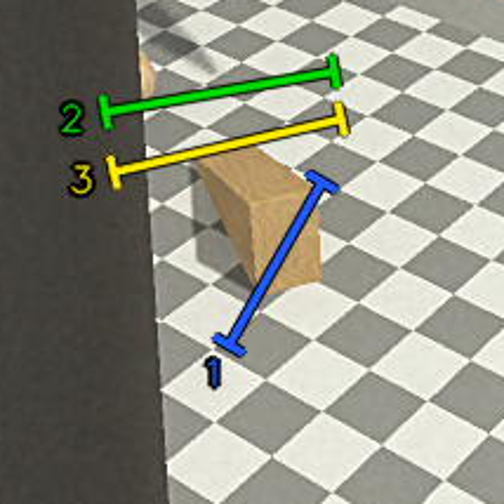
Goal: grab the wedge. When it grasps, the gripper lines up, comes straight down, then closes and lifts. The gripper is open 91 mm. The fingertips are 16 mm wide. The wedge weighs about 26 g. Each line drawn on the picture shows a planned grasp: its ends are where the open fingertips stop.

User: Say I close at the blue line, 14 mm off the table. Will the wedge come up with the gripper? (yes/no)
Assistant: no
